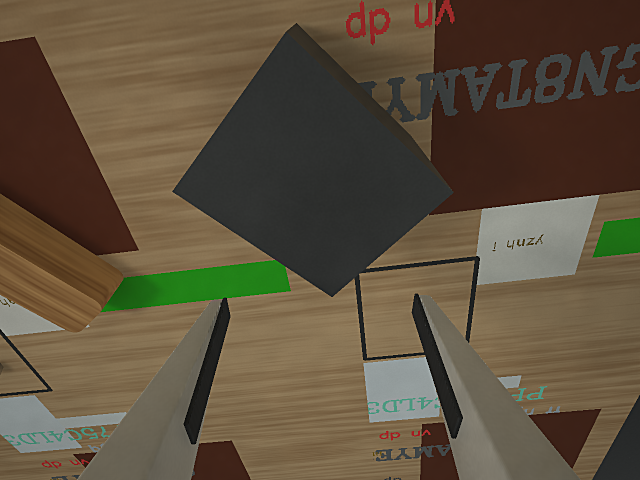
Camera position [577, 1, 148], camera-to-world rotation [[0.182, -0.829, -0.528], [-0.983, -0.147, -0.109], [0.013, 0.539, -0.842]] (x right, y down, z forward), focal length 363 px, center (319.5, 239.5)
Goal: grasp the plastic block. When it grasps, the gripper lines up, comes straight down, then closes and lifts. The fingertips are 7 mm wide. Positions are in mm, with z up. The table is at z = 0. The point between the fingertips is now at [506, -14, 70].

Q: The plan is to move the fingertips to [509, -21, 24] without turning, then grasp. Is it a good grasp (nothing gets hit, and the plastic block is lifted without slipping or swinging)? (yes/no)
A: no

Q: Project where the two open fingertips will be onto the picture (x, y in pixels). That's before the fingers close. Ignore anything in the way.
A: [270, 222] and [405, 219]

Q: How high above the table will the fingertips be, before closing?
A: 24 mm
